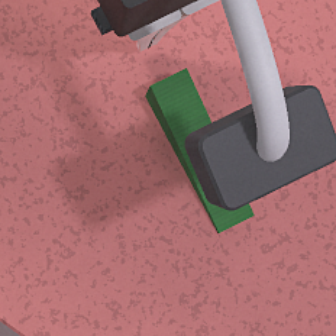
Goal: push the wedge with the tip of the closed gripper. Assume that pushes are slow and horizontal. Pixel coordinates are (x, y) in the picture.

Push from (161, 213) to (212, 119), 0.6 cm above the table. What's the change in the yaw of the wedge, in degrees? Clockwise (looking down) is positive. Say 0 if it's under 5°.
-45
